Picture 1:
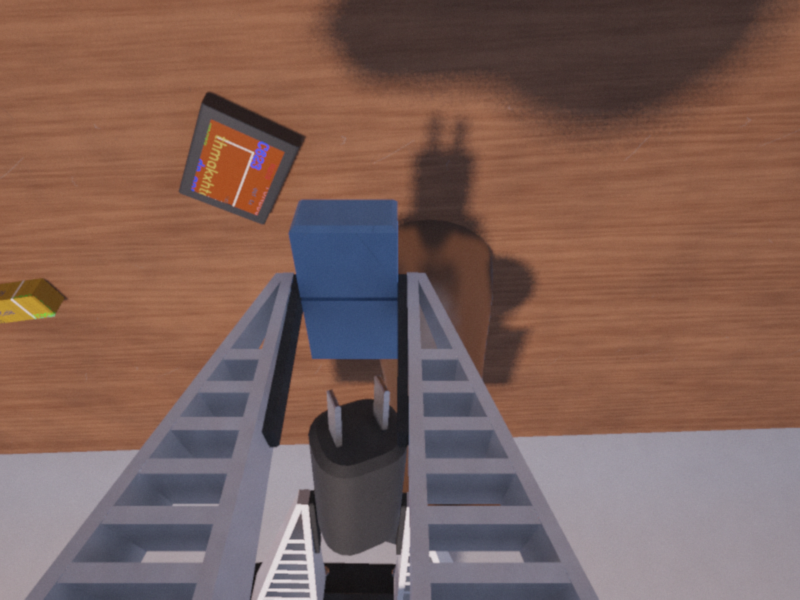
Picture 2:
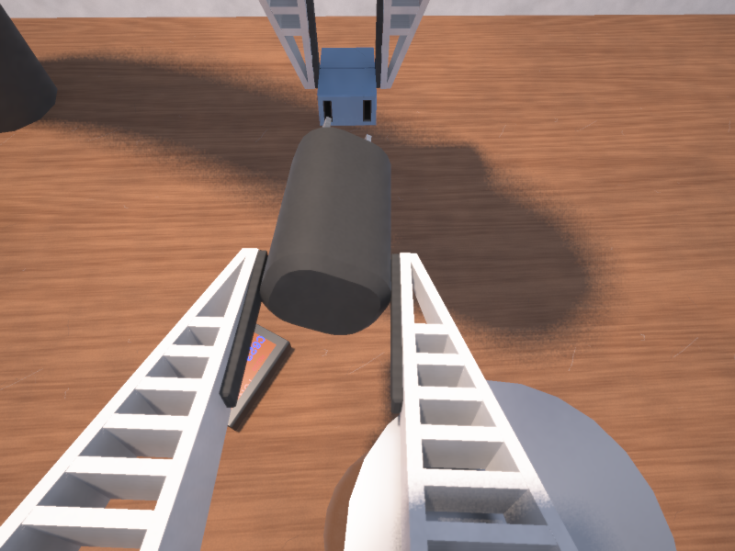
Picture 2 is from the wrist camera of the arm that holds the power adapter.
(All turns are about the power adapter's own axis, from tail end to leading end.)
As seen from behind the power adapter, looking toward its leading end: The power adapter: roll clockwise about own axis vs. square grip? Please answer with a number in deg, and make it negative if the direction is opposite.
24
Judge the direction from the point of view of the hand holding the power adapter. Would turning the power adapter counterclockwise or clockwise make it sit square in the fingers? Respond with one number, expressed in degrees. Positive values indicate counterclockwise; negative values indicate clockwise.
24
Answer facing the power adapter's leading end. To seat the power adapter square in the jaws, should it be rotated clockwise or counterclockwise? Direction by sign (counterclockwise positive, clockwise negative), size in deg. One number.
-24
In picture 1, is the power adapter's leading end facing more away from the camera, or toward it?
Toward
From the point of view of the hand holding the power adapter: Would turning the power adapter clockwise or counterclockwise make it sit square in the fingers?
Counterclockwise
